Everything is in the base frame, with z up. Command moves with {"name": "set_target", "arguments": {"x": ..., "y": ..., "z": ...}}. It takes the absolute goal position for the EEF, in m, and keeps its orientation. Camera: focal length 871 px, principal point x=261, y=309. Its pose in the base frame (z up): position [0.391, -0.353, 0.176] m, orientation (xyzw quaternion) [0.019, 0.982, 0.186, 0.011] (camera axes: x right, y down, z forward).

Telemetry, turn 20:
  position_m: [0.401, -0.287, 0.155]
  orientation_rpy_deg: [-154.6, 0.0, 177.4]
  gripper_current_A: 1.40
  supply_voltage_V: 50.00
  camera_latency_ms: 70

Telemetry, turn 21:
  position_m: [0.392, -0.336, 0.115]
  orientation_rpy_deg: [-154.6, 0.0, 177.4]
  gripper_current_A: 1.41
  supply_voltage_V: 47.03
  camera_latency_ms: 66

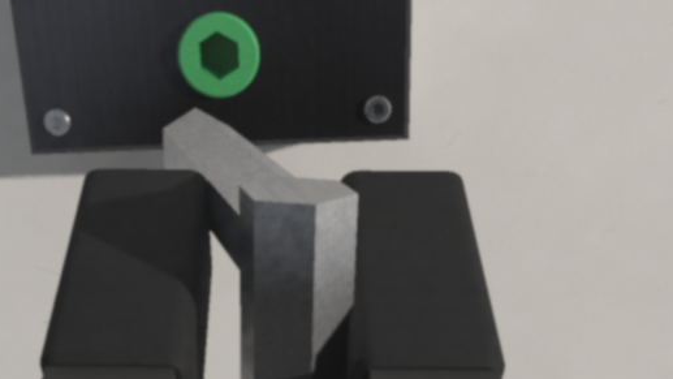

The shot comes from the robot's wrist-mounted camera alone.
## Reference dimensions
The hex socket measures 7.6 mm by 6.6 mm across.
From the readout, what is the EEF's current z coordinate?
0.115 m

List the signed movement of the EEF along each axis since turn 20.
[-0.009, -0.049, -0.040]

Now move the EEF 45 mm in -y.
{"name": "set_target", "arguments": {"x": 0.392, "y": -0.381, "z": 0.115}}

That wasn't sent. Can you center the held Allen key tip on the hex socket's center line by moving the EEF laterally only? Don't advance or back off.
{"name": "set_target", "arguments": {"x": 0.394, "y": -0.338, "z": 0.115}}
